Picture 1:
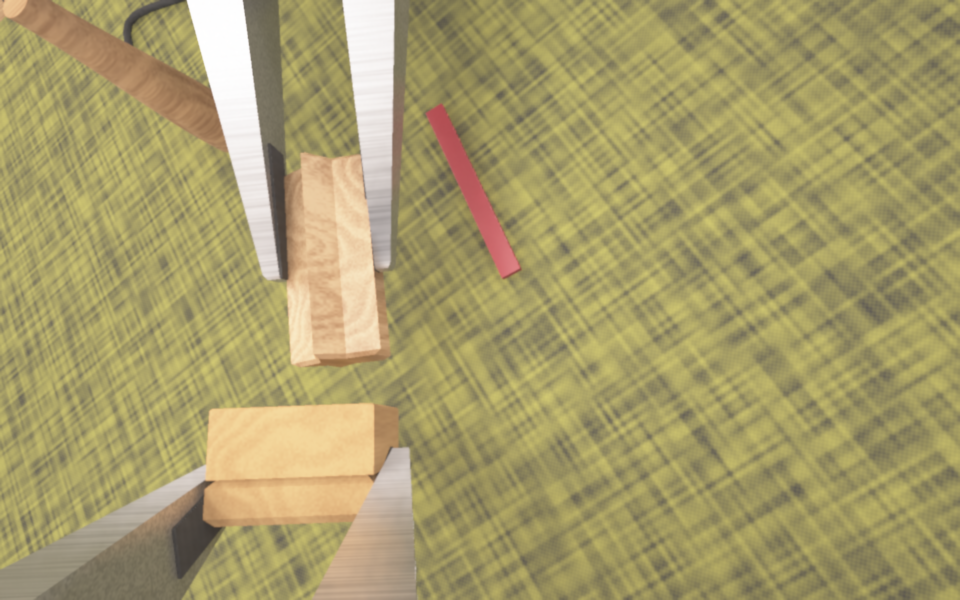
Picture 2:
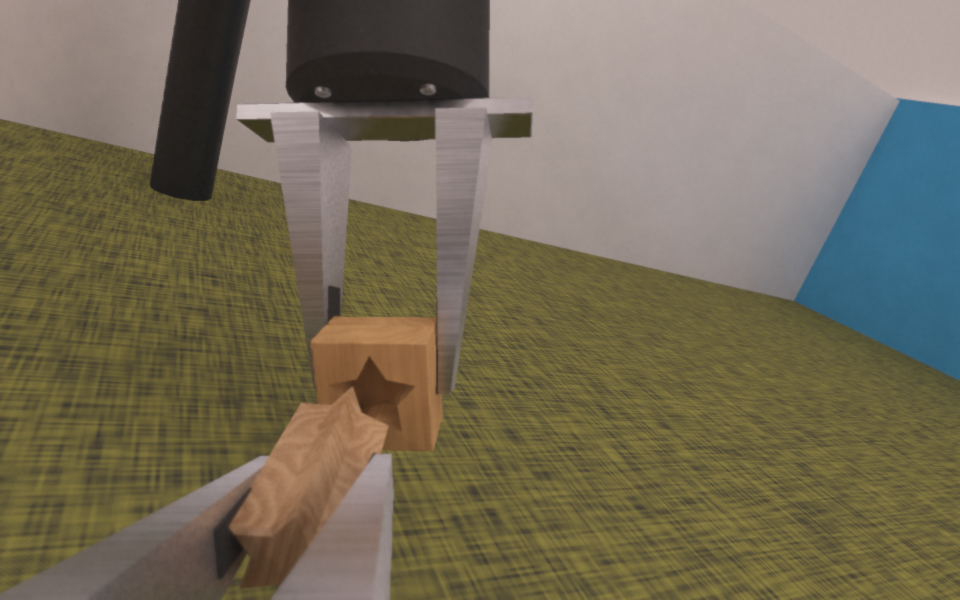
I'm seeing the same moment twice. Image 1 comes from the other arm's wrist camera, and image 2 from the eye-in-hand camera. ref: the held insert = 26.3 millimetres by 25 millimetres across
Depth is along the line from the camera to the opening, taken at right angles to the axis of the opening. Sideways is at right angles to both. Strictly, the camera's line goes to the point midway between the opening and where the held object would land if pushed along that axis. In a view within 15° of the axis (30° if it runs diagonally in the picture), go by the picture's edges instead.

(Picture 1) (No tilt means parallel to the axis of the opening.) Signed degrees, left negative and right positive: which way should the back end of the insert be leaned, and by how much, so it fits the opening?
+5°

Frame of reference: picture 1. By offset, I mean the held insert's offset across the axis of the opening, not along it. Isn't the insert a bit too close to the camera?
No

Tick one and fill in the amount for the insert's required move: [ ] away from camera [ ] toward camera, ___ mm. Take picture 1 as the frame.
Toward camera, 1.0 mm

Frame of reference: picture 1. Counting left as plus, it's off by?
-6.8 mm

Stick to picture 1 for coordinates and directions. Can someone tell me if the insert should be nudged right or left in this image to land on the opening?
It should be nudged left.

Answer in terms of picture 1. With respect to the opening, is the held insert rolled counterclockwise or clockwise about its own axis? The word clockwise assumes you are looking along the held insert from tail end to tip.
Clockwise

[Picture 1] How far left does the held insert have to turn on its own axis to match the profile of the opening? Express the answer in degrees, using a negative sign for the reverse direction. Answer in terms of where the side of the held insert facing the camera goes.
-18
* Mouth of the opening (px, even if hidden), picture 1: (315, 408)
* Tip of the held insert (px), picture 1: (344, 361)
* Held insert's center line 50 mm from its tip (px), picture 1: (330, 185)
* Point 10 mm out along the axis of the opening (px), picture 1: (316, 369)
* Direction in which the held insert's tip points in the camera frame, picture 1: [0.12, 0.97, -0.21]
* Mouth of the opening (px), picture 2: (372, 398)
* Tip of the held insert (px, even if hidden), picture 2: (342, 424)
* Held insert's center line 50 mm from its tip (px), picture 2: (292, 543)
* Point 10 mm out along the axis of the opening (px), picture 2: (364, 414)
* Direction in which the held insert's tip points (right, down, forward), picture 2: [-0.01, -0.30, 0.95]
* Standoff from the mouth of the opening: 11.9 mm
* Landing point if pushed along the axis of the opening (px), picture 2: (354, 405)
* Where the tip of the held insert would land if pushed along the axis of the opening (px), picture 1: (343, 407)
